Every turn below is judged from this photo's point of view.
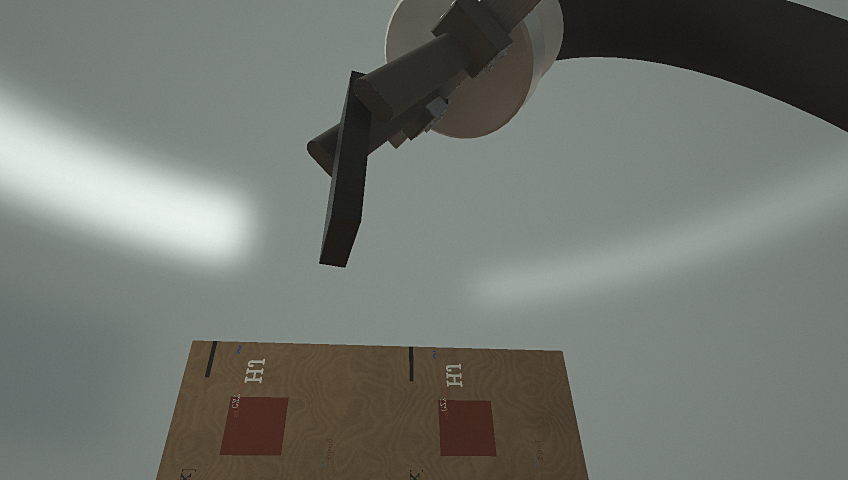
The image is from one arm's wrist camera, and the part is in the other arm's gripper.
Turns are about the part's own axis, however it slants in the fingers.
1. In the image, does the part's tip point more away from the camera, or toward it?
toward
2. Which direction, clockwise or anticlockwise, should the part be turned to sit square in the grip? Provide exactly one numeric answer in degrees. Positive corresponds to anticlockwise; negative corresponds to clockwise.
-19.6
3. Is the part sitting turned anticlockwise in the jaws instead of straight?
yes
